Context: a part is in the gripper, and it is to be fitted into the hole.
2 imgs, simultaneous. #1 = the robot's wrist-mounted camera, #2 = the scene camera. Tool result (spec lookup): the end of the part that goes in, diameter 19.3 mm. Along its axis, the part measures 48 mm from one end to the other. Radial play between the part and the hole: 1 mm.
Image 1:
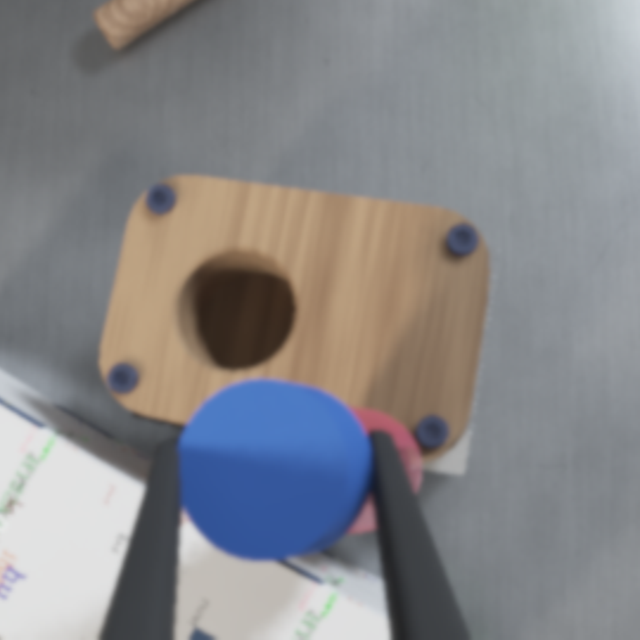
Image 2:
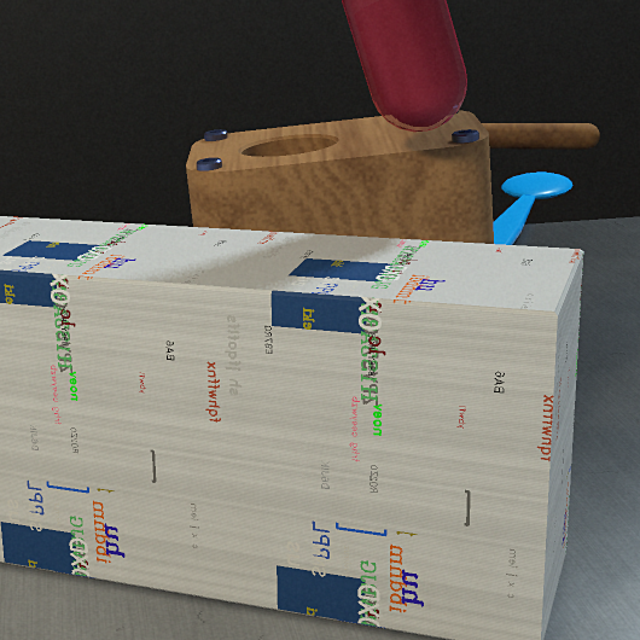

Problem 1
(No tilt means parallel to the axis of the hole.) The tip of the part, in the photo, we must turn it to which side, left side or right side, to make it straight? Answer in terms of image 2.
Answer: left
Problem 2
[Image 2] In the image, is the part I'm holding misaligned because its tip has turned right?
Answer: Yes
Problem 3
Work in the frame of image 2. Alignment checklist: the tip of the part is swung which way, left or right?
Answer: right
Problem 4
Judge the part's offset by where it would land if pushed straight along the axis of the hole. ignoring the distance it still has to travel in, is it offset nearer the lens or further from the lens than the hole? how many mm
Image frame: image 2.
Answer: nearer the lens, 22.0 mm
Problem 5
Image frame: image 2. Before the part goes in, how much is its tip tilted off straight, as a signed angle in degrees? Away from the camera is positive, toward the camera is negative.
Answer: +4°
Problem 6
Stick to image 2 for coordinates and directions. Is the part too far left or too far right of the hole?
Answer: right
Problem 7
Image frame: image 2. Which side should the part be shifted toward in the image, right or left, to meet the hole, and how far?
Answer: Left, 30.4 mm
